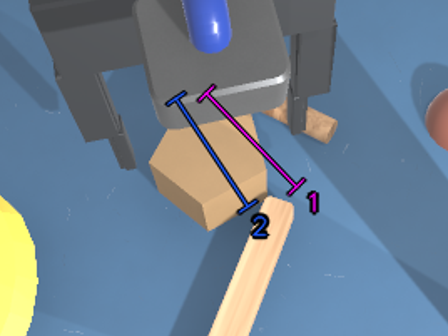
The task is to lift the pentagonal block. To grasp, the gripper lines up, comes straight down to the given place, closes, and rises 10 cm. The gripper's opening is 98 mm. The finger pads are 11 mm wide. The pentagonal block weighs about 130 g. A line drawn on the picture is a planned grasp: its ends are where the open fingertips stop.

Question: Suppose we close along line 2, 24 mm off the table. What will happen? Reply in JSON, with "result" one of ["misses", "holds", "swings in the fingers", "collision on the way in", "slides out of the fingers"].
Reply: {"result": "holds"}
